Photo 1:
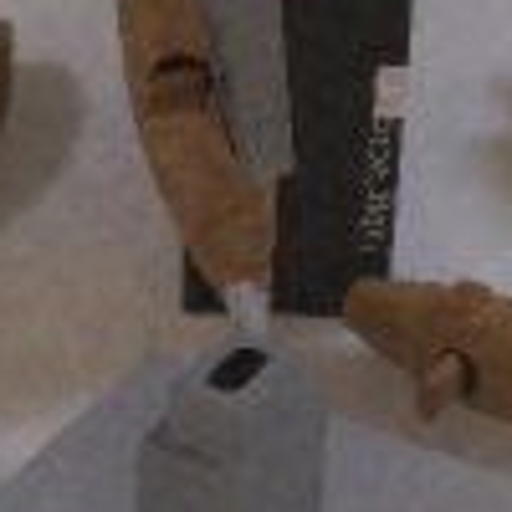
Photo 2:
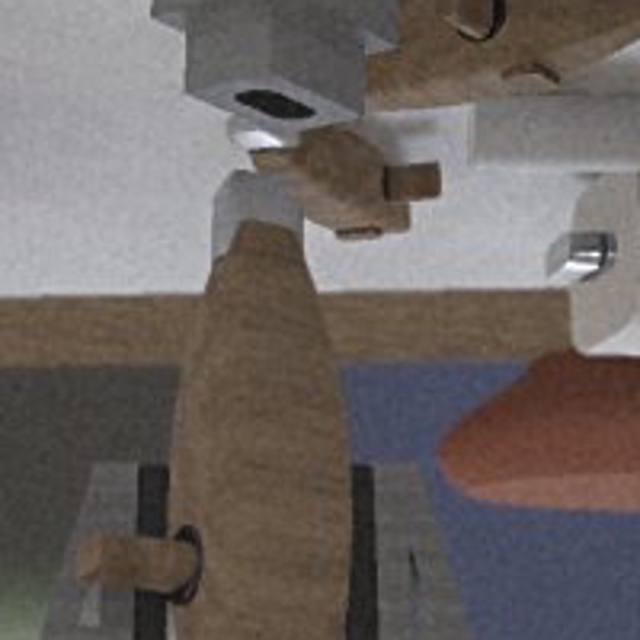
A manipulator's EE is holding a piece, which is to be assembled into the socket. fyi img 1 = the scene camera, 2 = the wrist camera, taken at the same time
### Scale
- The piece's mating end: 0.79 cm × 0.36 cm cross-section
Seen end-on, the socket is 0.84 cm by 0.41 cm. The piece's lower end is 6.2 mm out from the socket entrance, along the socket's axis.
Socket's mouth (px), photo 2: [275, 105]
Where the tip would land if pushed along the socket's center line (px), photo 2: [259, 109]
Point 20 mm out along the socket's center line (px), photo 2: [272, 346]
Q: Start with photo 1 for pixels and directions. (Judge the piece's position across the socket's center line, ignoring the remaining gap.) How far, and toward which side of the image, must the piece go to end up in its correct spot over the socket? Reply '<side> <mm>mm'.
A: left 1.5mm
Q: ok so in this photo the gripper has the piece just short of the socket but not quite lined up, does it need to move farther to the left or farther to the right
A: farther to the left
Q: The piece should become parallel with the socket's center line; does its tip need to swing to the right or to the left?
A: Left
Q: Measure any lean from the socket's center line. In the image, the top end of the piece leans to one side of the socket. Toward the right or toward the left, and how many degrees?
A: Toward the left, 14°
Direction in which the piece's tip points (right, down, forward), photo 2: [0.00, -0.91, 0.41]
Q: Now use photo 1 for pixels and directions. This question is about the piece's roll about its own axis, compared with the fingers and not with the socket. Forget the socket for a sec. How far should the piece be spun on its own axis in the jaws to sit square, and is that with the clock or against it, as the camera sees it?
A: 26 degrees against the clock
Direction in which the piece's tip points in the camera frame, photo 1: [0.16, 0.82, 0.54]
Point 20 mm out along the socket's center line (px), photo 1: [247, 199]
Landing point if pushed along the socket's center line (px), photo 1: [252, 374]
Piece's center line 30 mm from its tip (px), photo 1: [192, 78]
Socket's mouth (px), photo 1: [237, 369]
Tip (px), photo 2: [258, 181]
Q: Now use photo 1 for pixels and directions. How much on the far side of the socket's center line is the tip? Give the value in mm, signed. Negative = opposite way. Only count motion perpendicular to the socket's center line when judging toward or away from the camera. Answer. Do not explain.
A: -0.8
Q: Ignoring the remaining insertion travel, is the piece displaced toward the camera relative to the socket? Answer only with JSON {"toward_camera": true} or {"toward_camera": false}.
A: {"toward_camera": true}
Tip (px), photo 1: [255, 322]
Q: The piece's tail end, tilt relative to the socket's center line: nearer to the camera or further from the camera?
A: Nearer
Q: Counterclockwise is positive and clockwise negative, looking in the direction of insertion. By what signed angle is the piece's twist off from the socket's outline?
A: +27°
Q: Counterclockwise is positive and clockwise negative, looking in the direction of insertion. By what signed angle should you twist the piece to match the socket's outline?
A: -27°
